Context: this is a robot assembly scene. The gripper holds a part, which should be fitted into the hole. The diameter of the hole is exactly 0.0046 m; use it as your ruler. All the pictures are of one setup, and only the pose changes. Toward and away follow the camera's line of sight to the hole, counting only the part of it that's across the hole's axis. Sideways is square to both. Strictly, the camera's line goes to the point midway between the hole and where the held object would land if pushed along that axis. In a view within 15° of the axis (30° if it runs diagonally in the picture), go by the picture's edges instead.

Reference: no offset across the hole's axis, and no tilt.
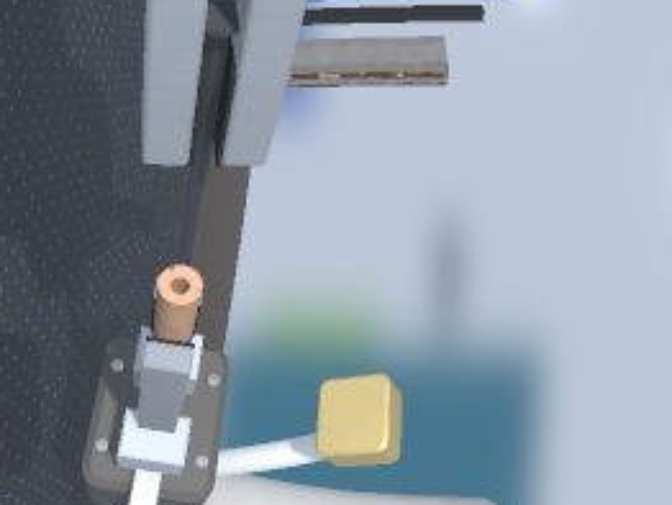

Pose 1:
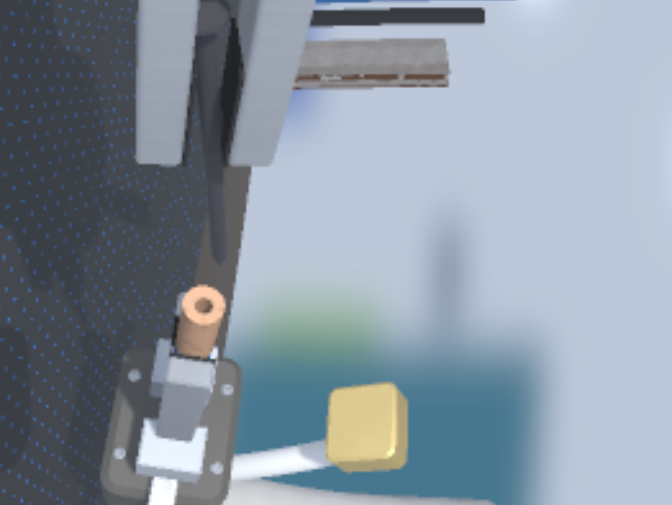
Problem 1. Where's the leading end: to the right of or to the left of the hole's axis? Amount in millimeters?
right, 2 mm
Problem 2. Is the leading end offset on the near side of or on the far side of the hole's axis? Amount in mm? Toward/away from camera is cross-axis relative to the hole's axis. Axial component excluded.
far side, 1 mm

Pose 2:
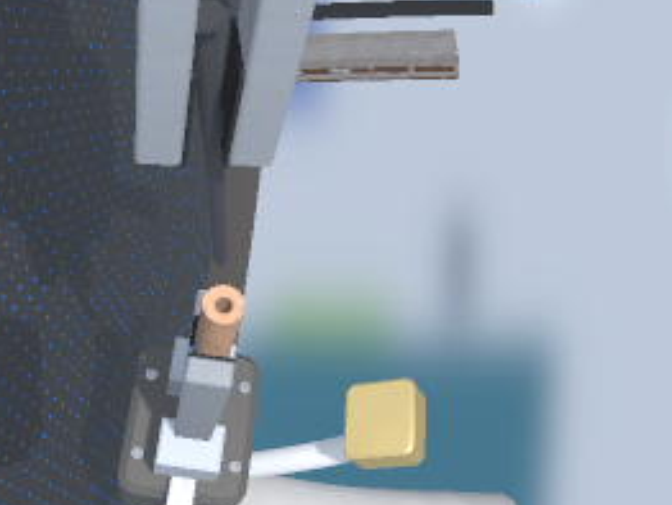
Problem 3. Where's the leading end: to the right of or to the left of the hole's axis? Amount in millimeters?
left, 3 mm

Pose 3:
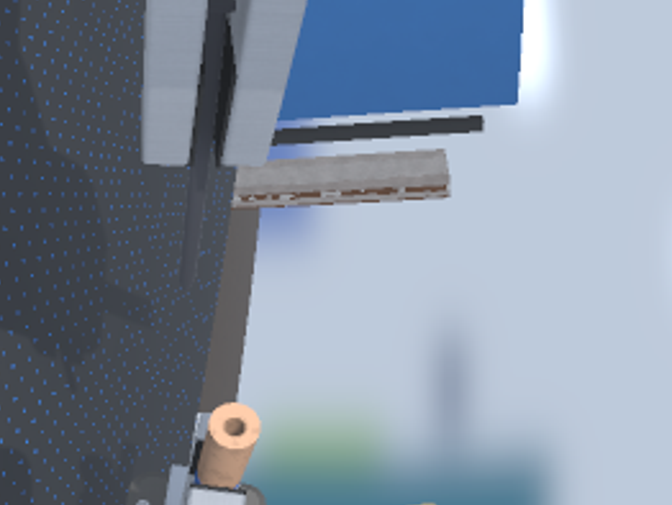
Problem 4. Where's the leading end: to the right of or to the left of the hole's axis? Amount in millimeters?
left, 17 mm
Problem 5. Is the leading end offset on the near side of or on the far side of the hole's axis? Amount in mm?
far side, 27 mm

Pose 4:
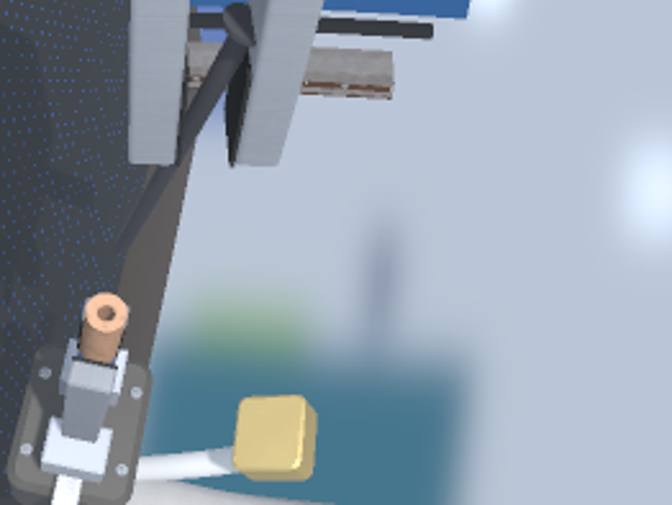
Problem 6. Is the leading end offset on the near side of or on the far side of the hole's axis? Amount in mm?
far side, 3 mm

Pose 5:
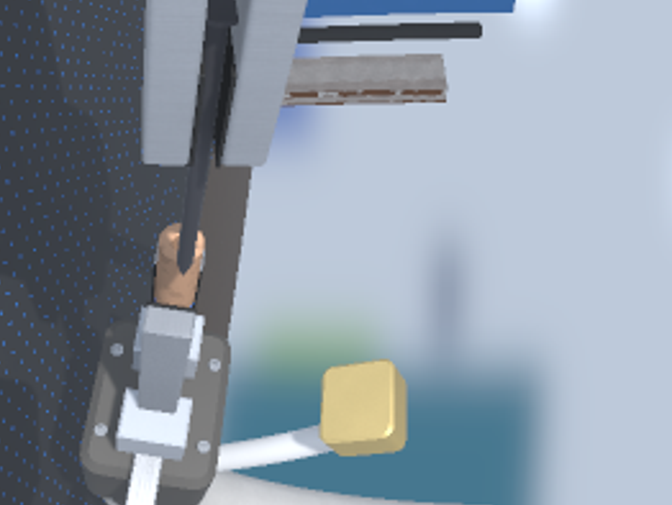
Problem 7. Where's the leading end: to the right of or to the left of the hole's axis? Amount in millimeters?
right, 1 mm
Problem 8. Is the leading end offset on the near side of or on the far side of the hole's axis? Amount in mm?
near side, 10 mm

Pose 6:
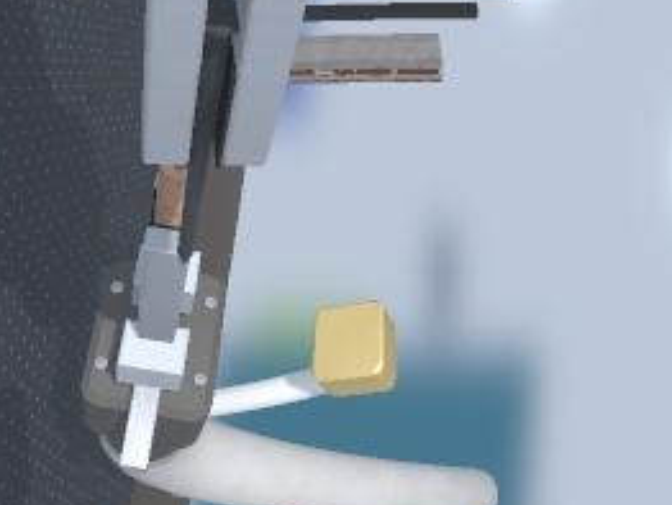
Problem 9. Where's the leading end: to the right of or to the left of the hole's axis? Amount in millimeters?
right, 4 mm
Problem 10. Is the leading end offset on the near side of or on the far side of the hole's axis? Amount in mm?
near side, 31 mm

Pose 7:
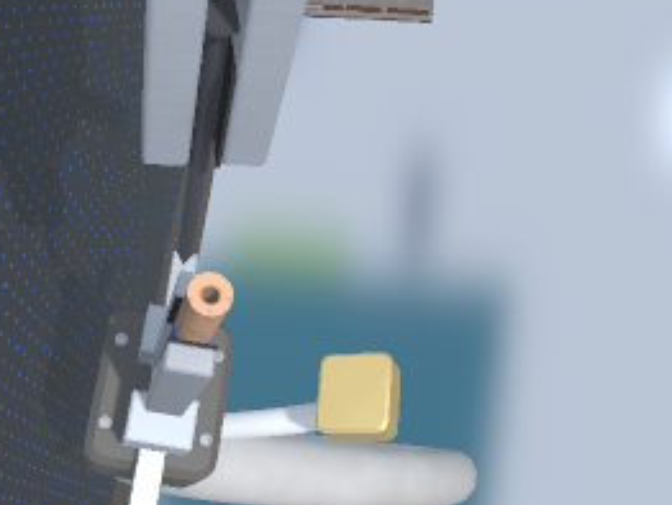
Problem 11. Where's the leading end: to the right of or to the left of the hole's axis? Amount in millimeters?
left, 9 mm
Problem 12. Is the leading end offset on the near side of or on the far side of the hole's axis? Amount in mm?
far side, 3 mm
